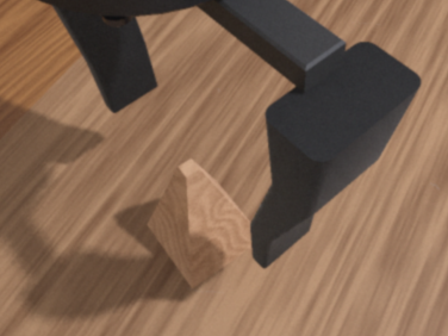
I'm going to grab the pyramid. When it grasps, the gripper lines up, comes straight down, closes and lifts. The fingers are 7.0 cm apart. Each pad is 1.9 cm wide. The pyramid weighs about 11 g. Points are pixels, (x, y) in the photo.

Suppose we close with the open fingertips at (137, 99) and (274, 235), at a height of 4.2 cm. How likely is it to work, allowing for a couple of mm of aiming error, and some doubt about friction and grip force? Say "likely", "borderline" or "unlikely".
likely
